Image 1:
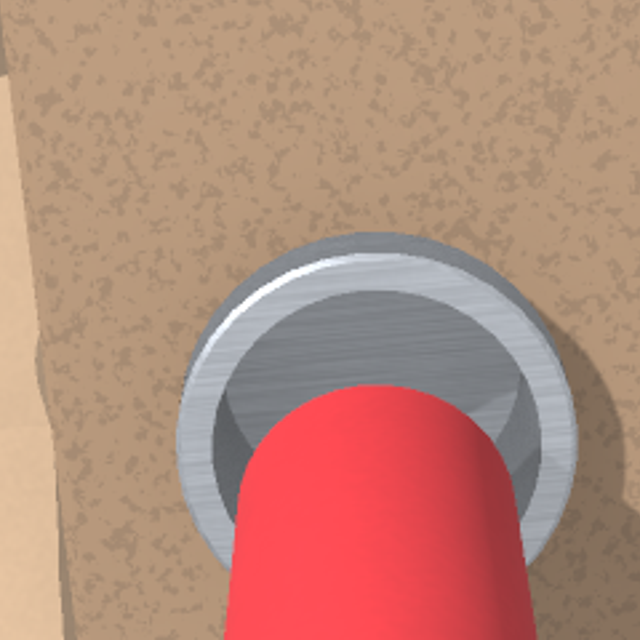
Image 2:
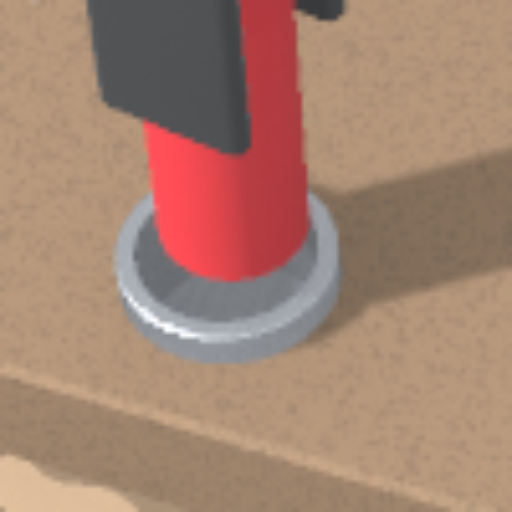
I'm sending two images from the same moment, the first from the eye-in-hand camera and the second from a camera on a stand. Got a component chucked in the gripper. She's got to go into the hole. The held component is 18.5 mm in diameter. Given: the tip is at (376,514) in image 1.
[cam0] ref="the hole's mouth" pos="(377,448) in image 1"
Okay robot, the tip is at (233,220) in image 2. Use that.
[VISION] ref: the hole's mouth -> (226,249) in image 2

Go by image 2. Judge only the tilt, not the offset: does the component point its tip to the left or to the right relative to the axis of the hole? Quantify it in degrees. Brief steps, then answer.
Tip at (233,220)
10 mm back along its center line: (228,166)
If it were straight, that would be at (225,164)
The difference has a component of 2.7 px to the right
At about 8.45 px/mm, that's 2.7 / 8.45 = 0.3 mm
Its tail end leans asin(0.3 / 10) = 2° that way, so its tip points to the left
Final answer: Left, 2 degrees

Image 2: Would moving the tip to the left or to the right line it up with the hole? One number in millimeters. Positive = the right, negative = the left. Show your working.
Tip at (233,220), hole at (226,249)
Gap along the axis ≈ 6.6 mm
Pushed straight in, it lands at (239,255)
Its miss has a component of 11.7 px to the right
Scale that way ≈ 8.15 px/mm
Offset = 11.7 / 8.15 = 1.4 mm
Final answer: -1.4

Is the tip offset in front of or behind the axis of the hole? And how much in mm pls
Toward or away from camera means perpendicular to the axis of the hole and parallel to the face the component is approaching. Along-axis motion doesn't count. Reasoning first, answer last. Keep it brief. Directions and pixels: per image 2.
Image 2: tip at (233,220), hole at (226,249)
Image 1: tip at (376,514), hole at (377,448)
Let g be the gap along the axis, d the offset away from image 2's camera, and s the offset to the right in image 2
s ≈ 1.4 mm
In image 2 it looks 3.4 mm out along the axis: 0.65 g + 0.76 d = 3.4
In image 1 it looks 4.3 mm out along the axis: 0.39 g - 0.49 d + 0.78 s = 4.3
Solving: g = 6.7 mm, d = -1.2 mm
Final answer: In front, 1.2 mm

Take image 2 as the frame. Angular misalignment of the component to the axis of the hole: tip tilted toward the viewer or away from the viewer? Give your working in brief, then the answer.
If it were straight, the component would be seen about 41° from end-on
It's seen about 39° from end-on
Its tail end leans 41 - 39 = 2° toward the viewer, so its tip points away from the viewer
Final answer: Away
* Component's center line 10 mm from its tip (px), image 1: (378,590)
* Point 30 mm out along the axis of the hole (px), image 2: (199,79)
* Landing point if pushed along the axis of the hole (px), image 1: (374,474)

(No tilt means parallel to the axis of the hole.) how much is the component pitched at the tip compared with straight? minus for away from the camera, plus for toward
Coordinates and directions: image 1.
+3°

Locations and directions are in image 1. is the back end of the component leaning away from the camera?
yes
